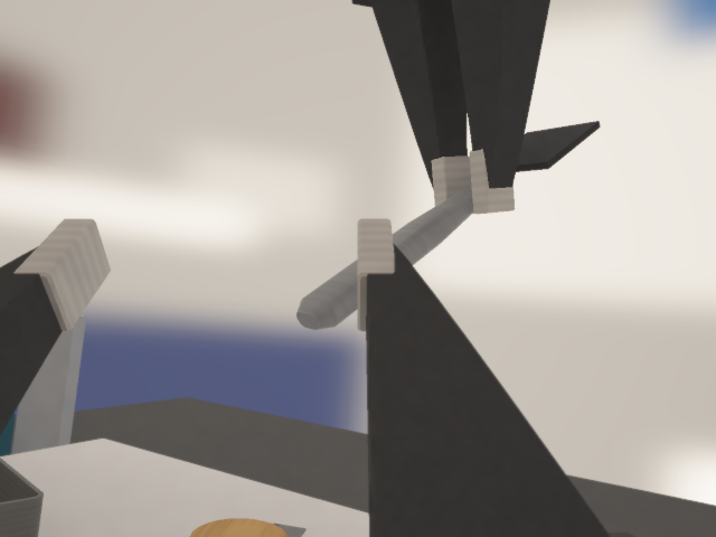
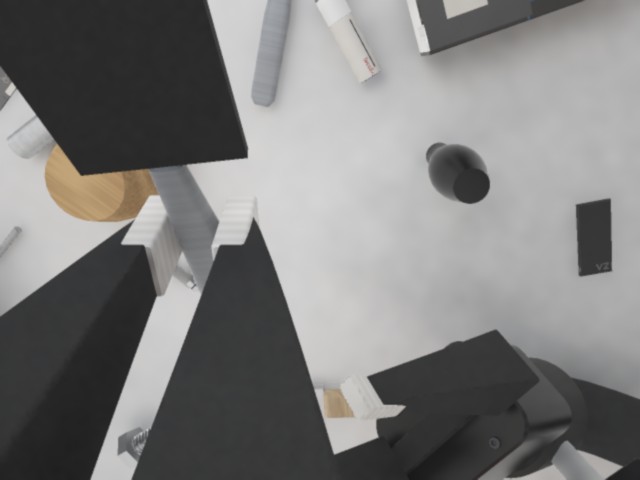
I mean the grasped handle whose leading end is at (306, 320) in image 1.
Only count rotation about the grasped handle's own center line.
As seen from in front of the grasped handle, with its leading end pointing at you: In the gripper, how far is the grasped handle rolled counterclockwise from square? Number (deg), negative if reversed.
-4

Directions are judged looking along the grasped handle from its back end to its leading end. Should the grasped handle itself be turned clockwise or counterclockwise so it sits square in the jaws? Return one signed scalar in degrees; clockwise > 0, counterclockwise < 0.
4

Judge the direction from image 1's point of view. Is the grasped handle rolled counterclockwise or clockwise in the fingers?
Clockwise

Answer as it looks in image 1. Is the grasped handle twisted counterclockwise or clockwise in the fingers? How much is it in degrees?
Clockwise, 4 deg
